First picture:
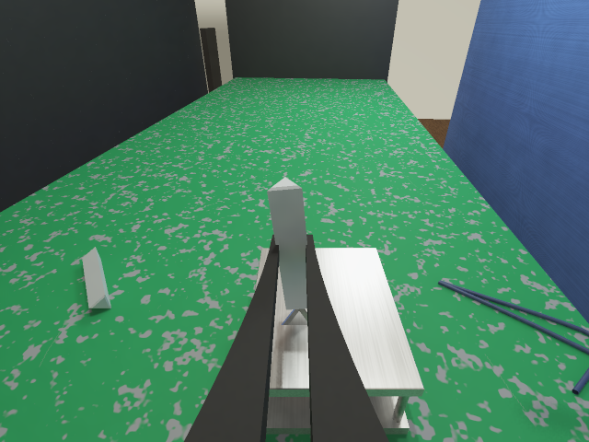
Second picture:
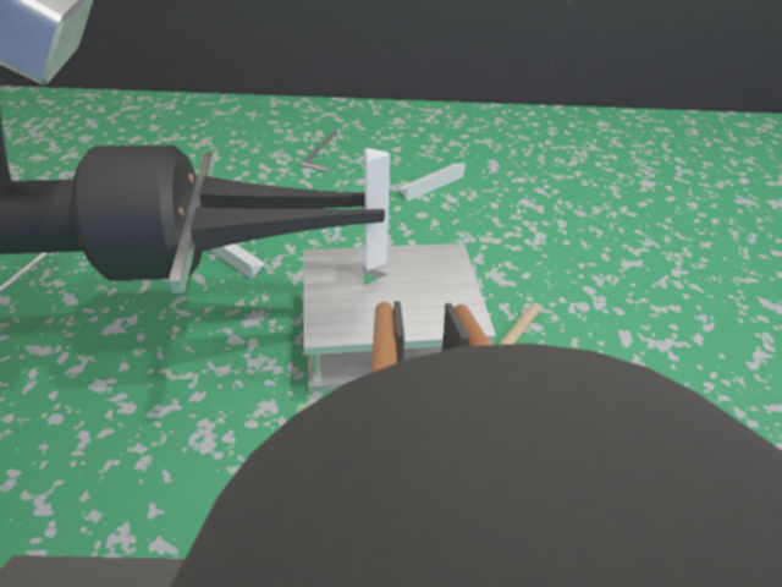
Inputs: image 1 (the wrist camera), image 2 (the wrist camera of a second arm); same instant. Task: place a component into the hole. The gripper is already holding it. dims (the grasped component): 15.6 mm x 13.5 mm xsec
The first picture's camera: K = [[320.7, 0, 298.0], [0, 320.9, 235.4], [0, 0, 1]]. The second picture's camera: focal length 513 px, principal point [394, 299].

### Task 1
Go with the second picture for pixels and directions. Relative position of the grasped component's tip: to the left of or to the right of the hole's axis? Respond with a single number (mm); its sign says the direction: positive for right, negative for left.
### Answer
+1

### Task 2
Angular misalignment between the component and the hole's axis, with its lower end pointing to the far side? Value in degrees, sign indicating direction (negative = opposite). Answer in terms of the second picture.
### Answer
-5

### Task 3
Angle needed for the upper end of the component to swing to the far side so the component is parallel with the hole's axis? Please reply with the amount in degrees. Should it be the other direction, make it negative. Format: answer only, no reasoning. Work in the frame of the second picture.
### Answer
-5

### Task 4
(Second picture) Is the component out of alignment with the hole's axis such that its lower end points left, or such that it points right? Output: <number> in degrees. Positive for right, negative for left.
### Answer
+1

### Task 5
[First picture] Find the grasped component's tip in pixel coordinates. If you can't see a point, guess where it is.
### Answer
[299, 304]

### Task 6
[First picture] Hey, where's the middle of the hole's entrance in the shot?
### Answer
[299, 316]

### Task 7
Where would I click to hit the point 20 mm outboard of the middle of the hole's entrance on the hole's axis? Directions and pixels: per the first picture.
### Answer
[299, 292]

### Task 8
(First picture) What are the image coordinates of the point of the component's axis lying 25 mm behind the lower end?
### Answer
[295, 271]

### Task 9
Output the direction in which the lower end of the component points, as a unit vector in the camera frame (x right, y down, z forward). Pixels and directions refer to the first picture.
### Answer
[0.09, 0.83, 0.56]

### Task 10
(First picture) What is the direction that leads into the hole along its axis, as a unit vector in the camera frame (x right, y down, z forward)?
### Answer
[0.00, 0.83, 0.56]

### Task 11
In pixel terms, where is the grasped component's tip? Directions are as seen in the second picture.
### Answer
[372, 264]

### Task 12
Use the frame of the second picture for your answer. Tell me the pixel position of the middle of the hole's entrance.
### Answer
[371, 274]

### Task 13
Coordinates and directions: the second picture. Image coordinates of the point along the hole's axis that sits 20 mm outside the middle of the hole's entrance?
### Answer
[372, 251]

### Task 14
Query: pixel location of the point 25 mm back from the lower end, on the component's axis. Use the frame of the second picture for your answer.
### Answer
[373, 231]

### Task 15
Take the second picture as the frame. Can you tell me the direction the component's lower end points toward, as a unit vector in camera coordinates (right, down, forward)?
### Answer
[-0.03, 0.77, 0.64]

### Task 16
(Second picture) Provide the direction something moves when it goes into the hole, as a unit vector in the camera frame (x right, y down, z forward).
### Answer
[-0.05, 0.71, 0.70]

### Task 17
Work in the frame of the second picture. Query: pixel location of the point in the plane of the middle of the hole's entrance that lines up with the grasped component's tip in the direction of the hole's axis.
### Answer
[372, 274]

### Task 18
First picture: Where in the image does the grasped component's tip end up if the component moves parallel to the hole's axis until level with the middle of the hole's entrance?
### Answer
[299, 316]

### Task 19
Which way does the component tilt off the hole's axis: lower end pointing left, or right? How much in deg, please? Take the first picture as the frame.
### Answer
right, 5°

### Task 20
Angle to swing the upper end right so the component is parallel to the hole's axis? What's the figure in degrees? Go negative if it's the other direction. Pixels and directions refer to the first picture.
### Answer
+5
